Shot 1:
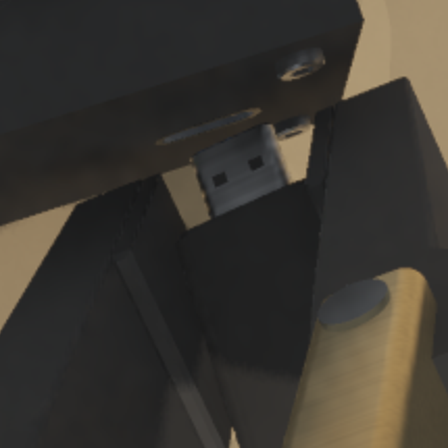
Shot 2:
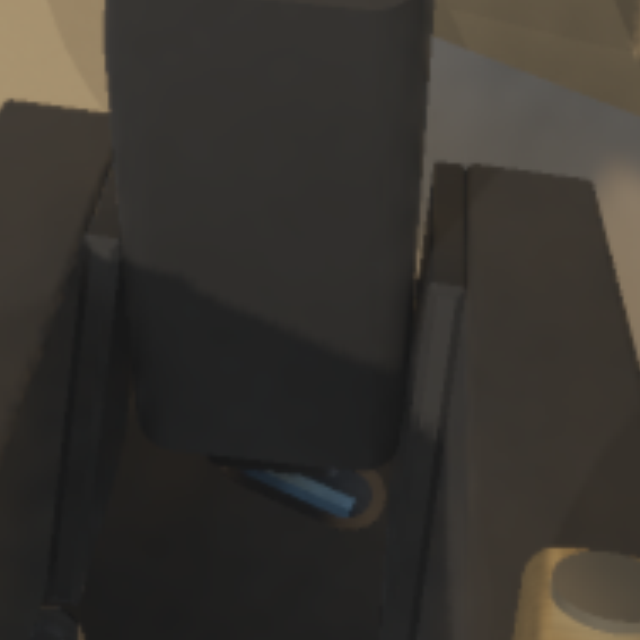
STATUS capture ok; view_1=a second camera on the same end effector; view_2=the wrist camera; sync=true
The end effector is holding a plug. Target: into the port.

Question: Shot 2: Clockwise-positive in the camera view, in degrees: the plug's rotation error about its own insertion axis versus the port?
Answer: -18°
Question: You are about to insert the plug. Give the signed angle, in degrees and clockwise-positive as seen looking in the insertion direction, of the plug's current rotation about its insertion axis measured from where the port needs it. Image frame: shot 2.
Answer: -18°
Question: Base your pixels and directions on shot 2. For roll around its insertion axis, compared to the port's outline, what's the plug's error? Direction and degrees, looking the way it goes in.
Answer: Counterclockwise 18°
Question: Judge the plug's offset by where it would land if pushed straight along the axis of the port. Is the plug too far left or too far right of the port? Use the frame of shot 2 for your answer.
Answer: left
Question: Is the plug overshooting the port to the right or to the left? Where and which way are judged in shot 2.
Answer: left
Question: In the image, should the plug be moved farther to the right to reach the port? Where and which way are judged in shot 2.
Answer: Yes
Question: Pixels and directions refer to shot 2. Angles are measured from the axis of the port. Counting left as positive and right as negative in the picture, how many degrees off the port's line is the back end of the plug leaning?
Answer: 3°
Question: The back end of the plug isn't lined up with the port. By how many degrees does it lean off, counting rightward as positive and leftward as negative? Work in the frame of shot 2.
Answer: -3°
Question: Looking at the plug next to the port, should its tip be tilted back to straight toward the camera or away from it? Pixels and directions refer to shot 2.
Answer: Its tip should be tilted back toward the camera.
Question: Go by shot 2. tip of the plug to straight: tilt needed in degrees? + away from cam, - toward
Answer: -6°
